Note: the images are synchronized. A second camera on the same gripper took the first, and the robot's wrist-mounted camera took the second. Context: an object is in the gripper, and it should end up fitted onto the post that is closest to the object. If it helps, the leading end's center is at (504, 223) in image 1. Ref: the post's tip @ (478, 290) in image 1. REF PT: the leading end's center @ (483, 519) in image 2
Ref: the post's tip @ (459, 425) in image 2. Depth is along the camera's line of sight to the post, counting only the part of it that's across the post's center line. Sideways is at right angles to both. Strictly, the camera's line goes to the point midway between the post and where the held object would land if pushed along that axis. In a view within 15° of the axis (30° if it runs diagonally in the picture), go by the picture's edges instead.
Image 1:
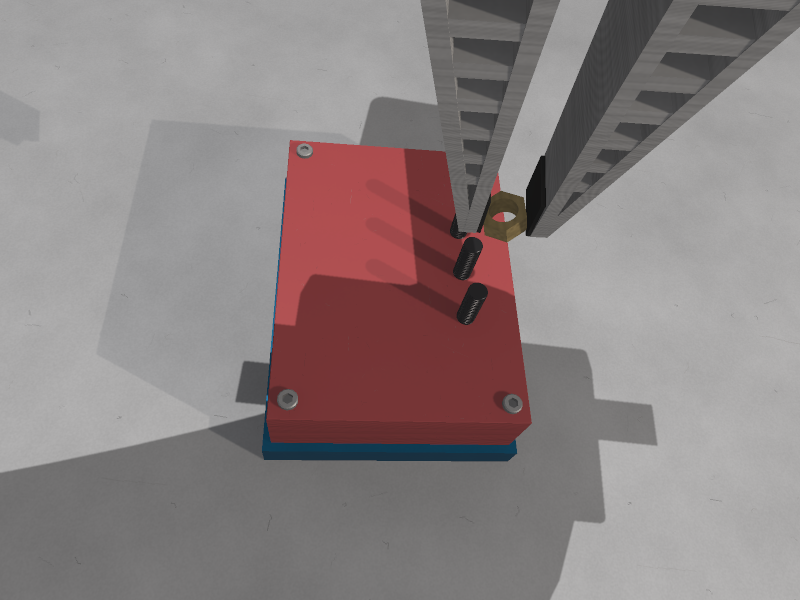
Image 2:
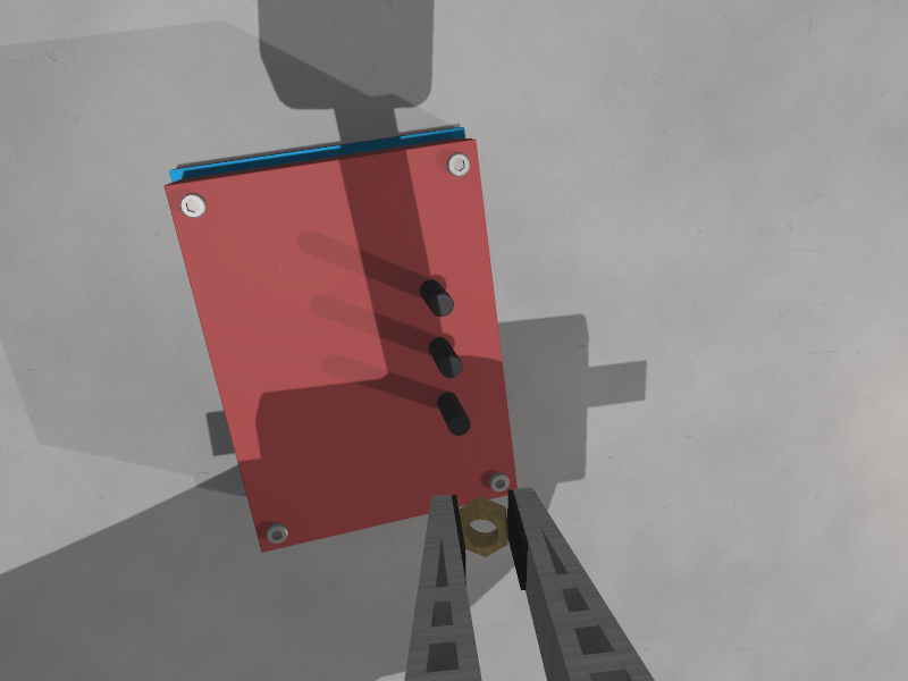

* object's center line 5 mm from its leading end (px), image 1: (503, 210)
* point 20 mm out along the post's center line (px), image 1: (497, 252)
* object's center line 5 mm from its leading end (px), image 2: (482, 533)
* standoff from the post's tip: 37 mm
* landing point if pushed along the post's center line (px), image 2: (448, 440)
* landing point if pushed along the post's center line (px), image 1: (467, 300)
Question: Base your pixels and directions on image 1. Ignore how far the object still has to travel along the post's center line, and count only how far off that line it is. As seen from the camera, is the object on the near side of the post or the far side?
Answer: near
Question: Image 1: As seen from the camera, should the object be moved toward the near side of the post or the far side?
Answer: far
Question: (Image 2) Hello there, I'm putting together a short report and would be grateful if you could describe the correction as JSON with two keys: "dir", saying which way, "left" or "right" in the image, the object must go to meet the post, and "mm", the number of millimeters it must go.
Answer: {"dir": "right", "mm": 4}
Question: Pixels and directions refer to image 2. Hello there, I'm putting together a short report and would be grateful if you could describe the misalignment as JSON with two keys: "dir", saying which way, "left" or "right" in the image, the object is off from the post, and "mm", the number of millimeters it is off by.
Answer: {"dir": "left", "mm": 4}
